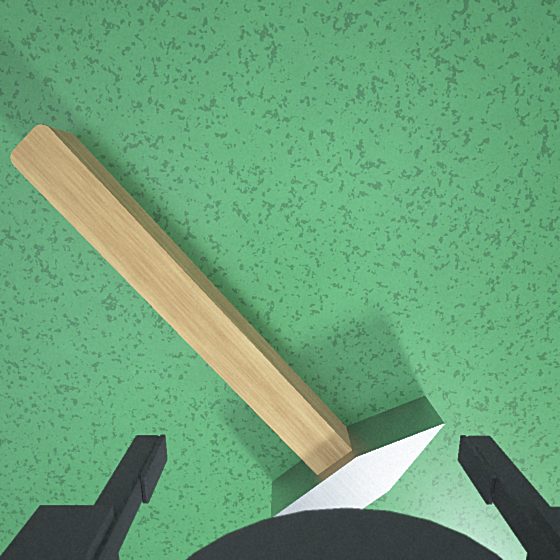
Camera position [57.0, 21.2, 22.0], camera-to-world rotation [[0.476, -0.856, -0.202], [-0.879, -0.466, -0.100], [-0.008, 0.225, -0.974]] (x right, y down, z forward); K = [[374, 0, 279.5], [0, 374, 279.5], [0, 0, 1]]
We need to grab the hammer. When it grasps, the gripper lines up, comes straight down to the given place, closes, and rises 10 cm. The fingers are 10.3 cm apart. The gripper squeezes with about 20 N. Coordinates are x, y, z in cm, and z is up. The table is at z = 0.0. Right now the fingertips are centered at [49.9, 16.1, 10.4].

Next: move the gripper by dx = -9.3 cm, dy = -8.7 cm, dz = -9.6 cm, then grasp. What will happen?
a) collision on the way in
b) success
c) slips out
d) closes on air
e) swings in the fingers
c

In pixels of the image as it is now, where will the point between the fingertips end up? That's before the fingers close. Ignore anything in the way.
[345, 512]

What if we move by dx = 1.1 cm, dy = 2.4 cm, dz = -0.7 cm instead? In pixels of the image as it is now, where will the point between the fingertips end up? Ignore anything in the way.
[267, 382]

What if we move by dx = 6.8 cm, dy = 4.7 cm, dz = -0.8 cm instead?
[287, 208]

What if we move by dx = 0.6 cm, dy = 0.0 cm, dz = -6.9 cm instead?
[307, 353]

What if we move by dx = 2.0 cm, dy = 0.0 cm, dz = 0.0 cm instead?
[341, 401]

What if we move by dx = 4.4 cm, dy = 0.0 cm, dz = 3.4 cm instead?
[413, 401]

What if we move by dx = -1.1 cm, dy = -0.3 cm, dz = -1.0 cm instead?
[302, 455]

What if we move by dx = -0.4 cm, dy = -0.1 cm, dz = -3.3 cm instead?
[303, 405]

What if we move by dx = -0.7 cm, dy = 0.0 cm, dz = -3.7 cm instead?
[298, 404]
